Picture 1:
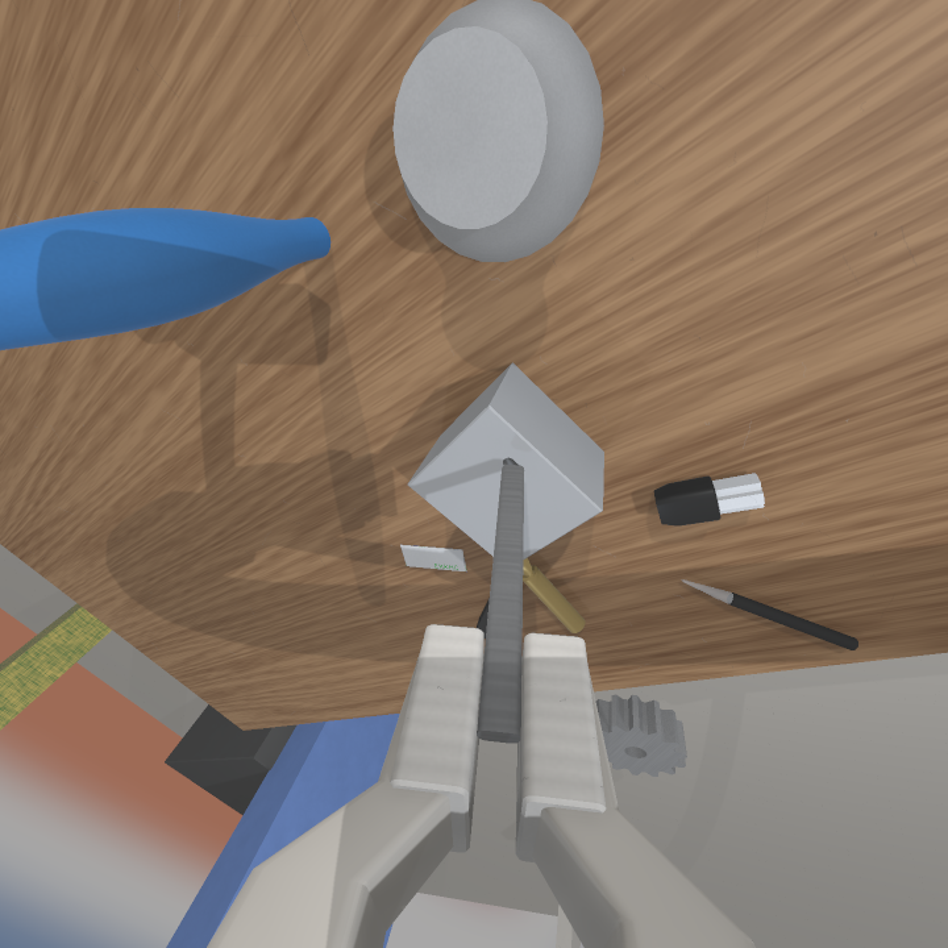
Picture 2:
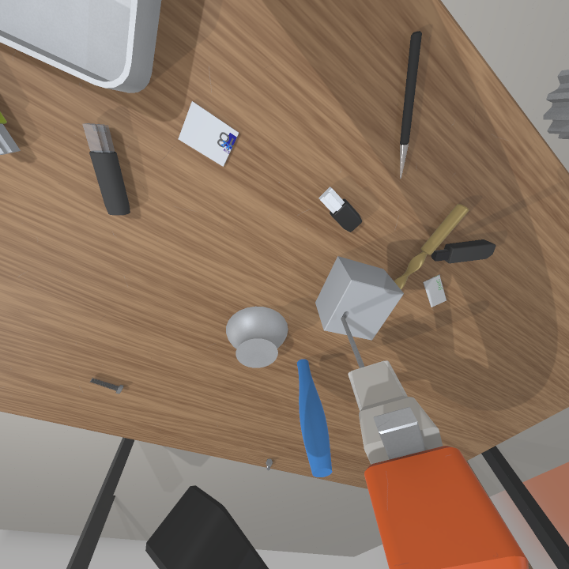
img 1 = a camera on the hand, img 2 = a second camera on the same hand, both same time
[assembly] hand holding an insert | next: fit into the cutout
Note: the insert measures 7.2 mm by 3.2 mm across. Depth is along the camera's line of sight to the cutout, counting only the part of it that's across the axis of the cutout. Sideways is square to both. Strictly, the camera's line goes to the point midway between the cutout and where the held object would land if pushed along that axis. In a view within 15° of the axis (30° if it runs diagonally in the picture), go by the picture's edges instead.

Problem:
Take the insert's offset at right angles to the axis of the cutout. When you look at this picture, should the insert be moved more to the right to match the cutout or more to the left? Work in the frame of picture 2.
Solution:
right
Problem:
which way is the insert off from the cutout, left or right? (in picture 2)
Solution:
left
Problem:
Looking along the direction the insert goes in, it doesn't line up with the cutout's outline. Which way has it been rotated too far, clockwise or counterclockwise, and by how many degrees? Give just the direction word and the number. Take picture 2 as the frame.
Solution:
counterclockwise 40.8
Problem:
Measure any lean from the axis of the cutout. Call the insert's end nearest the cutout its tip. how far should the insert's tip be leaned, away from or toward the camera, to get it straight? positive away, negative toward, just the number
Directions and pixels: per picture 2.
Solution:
-8.8°
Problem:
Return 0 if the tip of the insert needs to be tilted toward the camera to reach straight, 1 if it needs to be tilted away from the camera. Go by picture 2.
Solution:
0
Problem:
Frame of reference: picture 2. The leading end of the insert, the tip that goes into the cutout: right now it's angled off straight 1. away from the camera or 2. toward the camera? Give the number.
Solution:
1
